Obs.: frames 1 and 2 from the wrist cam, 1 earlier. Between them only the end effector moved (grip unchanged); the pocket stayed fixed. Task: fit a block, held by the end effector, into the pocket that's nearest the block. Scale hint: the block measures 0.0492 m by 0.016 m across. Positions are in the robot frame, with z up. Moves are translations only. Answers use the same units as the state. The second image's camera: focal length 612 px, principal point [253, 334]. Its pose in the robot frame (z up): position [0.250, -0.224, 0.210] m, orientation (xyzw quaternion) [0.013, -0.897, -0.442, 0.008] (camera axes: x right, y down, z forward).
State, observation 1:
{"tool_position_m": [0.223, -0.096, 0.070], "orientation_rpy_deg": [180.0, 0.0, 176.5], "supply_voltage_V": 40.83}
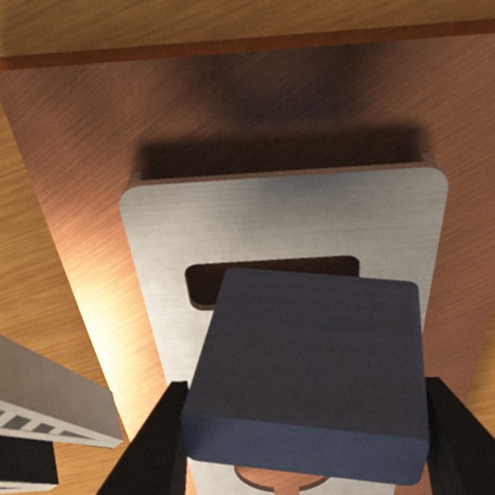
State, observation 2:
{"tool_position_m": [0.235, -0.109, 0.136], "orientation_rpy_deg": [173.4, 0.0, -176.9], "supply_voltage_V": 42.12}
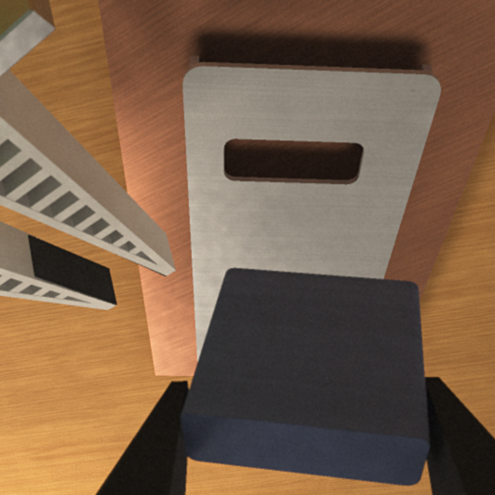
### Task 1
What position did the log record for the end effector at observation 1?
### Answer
[0.223, -0.096, 0.070]

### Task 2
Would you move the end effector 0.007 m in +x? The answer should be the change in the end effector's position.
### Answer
[0.007, 0.000, 0.000]

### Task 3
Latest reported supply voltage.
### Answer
42.12 V
